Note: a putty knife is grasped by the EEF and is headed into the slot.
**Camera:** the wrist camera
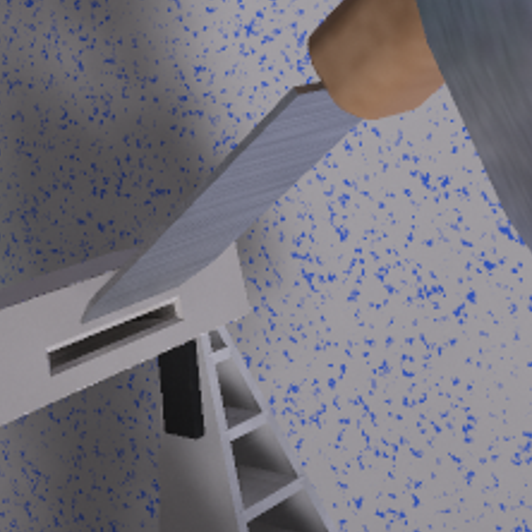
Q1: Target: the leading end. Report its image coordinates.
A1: (131, 303)

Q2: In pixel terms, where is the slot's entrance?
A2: (119, 333)

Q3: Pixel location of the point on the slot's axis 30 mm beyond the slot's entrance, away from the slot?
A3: (237, 321)

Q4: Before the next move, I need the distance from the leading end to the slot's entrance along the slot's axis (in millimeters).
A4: 4.5 mm

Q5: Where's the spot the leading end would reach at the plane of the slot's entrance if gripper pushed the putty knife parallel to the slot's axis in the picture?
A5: (115, 305)

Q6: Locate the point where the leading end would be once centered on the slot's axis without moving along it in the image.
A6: (135, 331)

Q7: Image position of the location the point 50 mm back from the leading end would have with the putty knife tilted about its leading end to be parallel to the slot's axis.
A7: (353, 273)

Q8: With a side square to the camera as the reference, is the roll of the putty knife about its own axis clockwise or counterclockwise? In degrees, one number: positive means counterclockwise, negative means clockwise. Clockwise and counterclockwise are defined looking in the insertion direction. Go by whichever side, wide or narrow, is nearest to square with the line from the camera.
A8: -20

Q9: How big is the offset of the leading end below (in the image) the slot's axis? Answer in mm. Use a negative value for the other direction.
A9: -4.4

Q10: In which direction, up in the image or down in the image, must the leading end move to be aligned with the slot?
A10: Down

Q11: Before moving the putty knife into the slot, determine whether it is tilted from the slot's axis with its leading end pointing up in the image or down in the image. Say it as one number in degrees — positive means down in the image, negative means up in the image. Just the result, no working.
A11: 22

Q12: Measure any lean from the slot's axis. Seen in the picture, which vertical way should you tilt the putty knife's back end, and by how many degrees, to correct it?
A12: Down, 22°
